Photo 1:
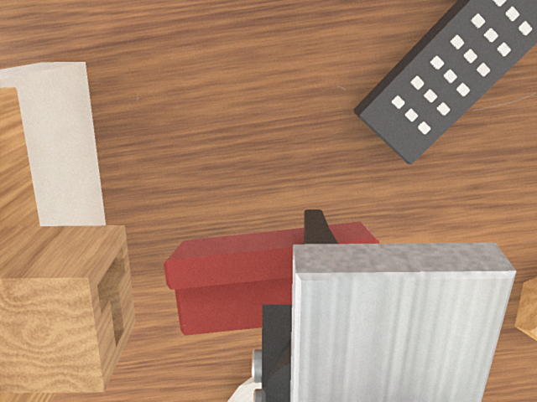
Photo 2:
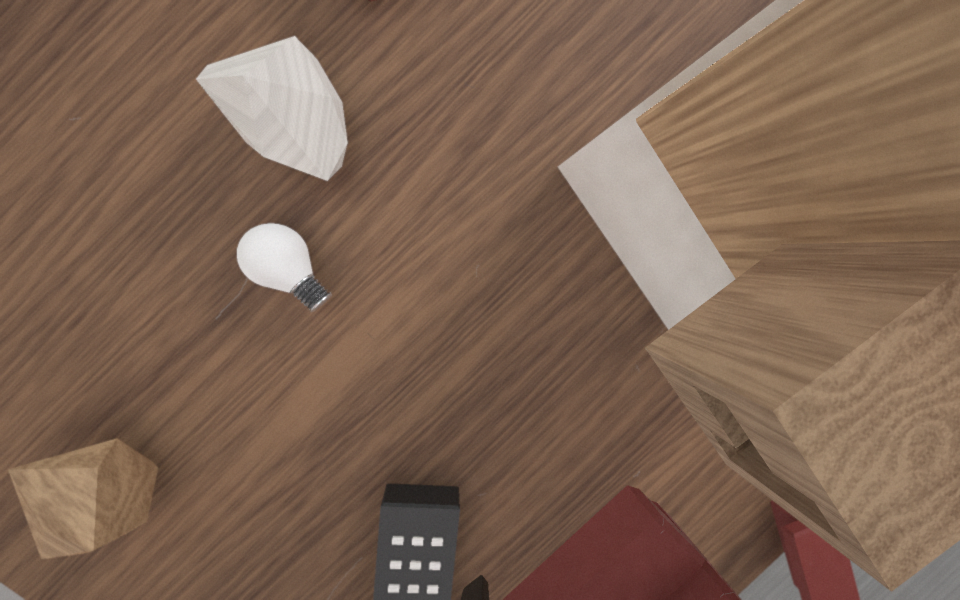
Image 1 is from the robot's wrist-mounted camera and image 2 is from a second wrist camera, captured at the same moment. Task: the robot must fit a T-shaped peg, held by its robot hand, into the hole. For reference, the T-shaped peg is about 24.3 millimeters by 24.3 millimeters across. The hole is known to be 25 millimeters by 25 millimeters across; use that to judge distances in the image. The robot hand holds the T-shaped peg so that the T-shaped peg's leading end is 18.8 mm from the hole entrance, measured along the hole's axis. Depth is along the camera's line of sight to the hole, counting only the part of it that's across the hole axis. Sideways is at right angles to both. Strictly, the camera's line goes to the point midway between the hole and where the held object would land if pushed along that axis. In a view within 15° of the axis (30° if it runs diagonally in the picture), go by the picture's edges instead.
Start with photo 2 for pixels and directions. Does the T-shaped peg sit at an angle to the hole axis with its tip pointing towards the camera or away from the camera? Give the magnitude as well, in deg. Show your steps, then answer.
Tip at (679, 531)
10 mm back along its center line: (639, 569)
If it were straight, that would be at (635, 565)
The difference has a component of 0.4 px away from the camera
At about 0.49 px/mm, that's 0.4 / 0.49 = 0.8 mm
Its rear end leans asin(0.8 / 10) = 5° that way, so its tip points towards the camera
=> 5° towards

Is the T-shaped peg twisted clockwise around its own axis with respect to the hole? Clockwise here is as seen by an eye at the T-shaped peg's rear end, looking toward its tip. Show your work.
Across its tip, its midline runs from (644, 489) to (727, 588)
Matched to the hole, that would run from (649, 495) to (720, 581)
So it's rolled about 11° clockwise
=> Yes

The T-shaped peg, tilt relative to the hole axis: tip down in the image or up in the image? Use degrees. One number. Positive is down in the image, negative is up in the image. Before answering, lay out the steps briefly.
Tip at (679, 531)
10 mm back along its center line: (639, 569)
If it were straight, that would be at (635, 565)
The difference has a component of 5.2 px down in the image
At about 6.95 px/mm, that's 5.2 / 6.95 = 0.7 mm
Its rear end leans asin(0.7 / 10) = 4° that way, so its tip points up in the image
=> -4

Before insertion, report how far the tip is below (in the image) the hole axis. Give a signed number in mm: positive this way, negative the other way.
4.6
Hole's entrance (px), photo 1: (115, 302)
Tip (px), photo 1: (177, 290)
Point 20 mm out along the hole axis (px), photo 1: (183, 302)
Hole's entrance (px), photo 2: (743, 445)
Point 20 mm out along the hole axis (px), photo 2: (656, 511)
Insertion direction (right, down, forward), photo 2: [0.80, -0.60, 0.00]
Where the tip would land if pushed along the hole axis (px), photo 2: (763, 468)
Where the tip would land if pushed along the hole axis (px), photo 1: (112, 291)
